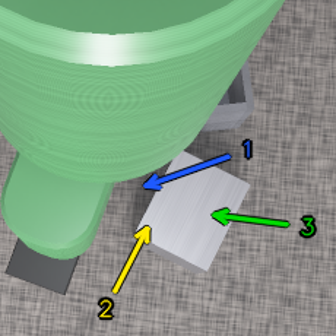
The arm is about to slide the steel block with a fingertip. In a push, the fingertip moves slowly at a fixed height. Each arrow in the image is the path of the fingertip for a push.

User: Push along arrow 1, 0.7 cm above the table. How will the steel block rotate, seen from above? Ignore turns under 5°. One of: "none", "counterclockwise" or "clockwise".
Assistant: counterclockwise
